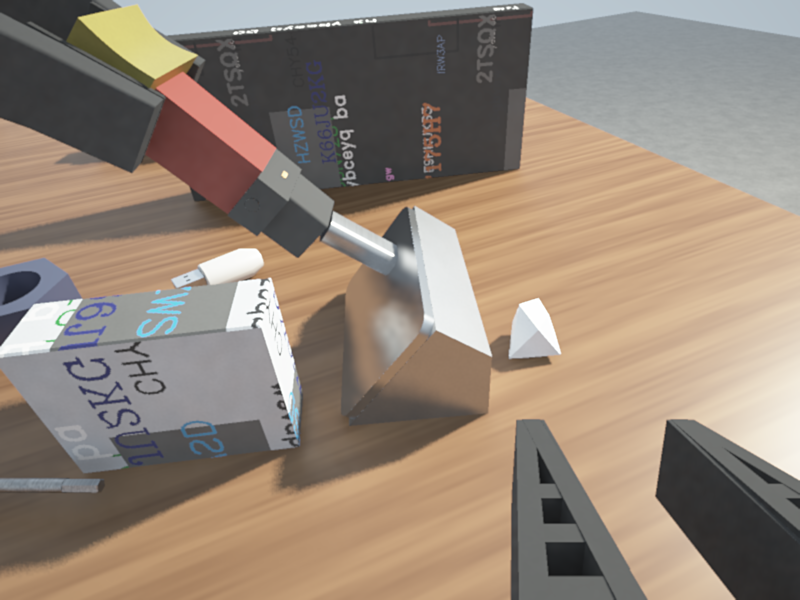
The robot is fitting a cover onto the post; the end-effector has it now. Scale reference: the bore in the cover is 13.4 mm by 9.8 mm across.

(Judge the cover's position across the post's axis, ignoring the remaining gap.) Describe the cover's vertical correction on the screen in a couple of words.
Move it up

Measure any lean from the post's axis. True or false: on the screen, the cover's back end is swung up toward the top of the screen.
True
